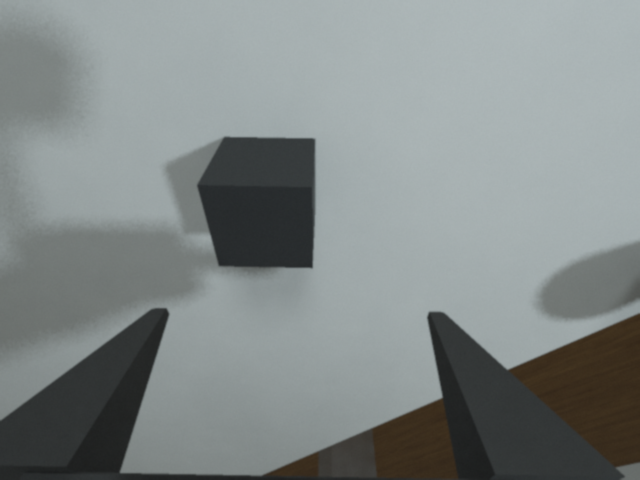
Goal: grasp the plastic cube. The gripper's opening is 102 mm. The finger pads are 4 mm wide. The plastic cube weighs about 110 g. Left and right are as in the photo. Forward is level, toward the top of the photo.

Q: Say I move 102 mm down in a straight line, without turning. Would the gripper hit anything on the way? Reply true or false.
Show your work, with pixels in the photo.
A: Path of the gripper's tip: (297, 312) to (308, 178)
Height above the table: 94 mm to -8 mm
After 94 mm, a finger hits the table at (399, 183).
Answer: true
